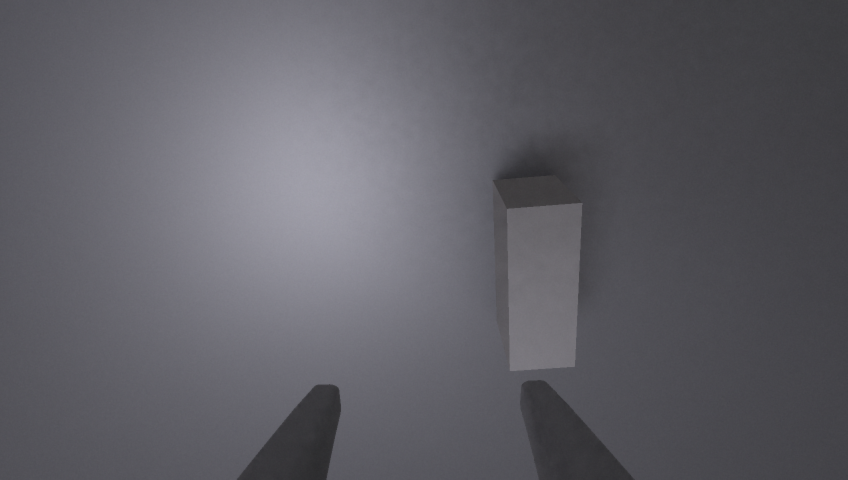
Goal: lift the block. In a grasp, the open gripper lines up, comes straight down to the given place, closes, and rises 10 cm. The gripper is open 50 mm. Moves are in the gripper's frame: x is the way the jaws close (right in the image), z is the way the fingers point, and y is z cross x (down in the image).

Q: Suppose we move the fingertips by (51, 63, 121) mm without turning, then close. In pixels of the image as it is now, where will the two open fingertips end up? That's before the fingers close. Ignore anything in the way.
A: (475, 337) and (565, 336)

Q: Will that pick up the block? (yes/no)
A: yes

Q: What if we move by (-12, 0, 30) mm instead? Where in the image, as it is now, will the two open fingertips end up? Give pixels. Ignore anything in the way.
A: (317, 338) and (466, 335)

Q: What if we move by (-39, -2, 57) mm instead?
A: (262, 295) and (391, 293)
